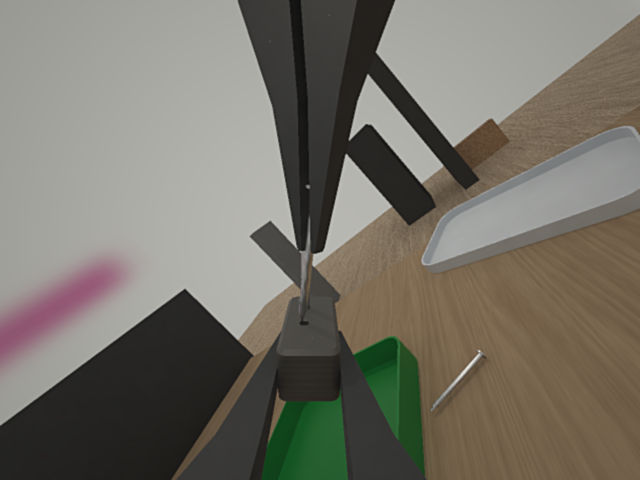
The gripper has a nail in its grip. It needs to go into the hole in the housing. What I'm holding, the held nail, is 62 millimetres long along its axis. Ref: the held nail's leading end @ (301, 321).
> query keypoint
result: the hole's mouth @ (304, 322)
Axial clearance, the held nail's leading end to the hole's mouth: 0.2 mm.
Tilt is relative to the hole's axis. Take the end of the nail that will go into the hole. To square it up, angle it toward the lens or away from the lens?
Toward the lens
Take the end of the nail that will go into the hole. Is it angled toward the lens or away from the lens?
Away from the lens
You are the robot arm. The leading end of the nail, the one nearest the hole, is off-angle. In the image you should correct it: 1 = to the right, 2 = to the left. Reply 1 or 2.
1
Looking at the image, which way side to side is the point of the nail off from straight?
Left
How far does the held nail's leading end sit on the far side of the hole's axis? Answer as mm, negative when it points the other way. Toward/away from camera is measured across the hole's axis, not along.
+1
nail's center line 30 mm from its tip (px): (308, 260)
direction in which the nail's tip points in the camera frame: [-0.11, 0.96, 0.26]
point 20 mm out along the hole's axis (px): (303, 281)
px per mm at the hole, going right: 2.2
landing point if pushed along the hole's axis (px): (301, 321)
